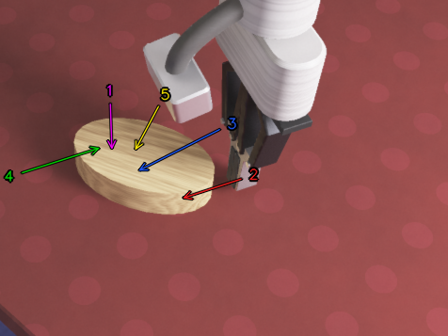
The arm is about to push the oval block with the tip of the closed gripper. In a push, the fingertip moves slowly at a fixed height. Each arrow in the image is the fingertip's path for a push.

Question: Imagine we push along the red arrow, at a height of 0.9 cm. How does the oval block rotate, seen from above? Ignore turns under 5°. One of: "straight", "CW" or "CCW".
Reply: CW
